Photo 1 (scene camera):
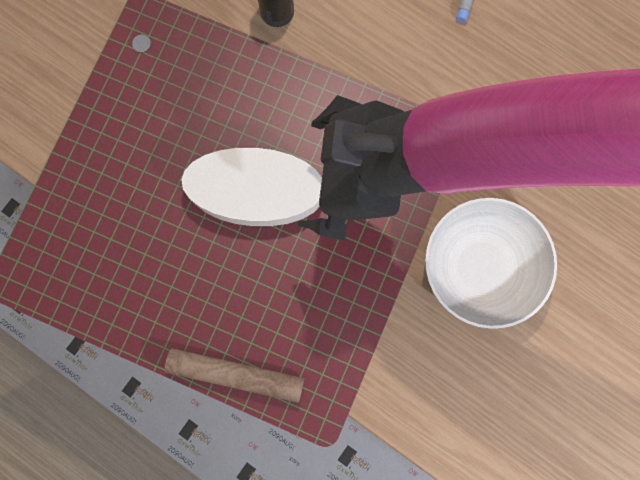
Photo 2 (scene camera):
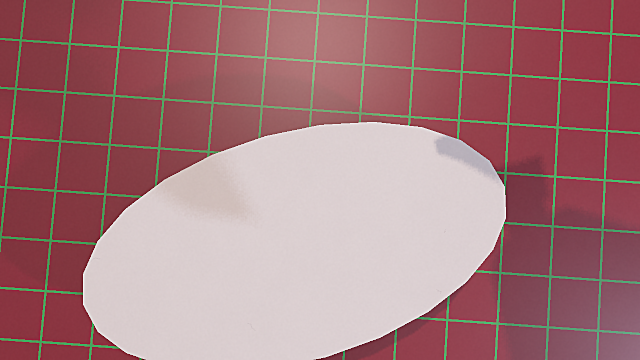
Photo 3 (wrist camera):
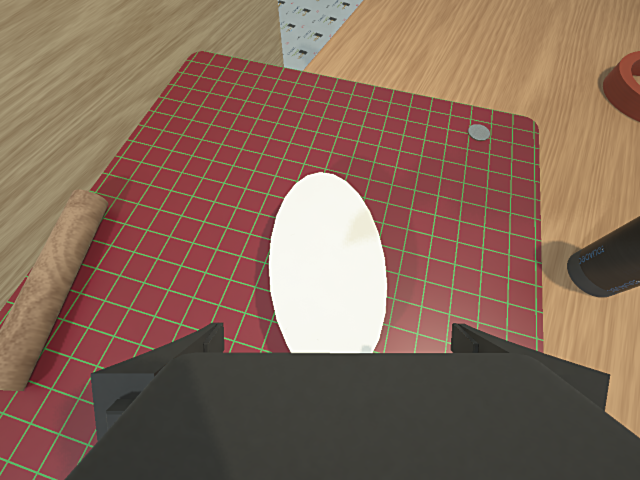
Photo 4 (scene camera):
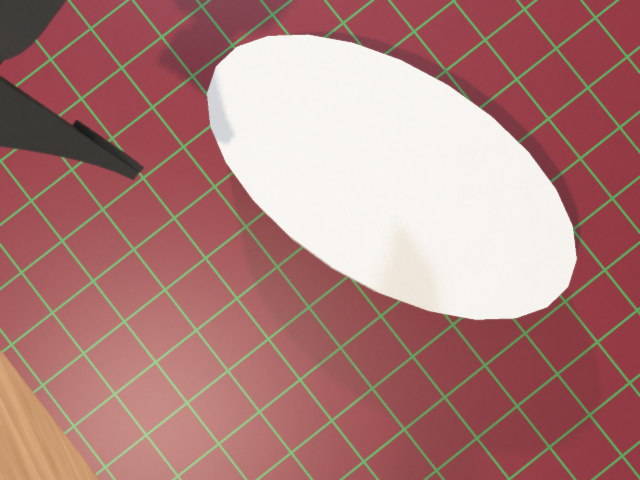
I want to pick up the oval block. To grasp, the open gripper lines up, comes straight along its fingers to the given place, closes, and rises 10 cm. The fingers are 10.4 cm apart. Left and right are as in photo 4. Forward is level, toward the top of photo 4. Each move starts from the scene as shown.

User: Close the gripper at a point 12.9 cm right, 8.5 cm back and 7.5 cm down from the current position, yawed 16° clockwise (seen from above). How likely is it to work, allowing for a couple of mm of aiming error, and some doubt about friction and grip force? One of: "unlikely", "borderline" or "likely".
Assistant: unlikely

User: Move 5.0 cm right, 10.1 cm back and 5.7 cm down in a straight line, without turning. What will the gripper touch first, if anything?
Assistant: Nothing

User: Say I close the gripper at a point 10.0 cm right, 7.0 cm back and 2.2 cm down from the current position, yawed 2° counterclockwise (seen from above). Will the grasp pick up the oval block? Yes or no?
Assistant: No

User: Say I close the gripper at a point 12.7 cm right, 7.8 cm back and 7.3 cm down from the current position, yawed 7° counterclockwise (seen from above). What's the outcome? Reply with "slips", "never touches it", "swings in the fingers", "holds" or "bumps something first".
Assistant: slips

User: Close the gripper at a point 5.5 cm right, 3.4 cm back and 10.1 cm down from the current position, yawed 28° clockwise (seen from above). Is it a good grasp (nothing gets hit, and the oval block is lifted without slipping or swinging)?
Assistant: No

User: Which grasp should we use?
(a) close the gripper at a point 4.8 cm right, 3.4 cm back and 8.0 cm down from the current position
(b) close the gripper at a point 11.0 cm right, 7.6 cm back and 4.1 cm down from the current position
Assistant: (a)

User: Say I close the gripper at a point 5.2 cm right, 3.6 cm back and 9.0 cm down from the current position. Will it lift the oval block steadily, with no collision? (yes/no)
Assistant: yes

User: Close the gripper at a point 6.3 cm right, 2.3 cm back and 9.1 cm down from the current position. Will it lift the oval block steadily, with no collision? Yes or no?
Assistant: No

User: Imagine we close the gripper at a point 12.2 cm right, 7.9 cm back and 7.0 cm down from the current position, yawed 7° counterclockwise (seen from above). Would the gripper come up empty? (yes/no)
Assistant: yes
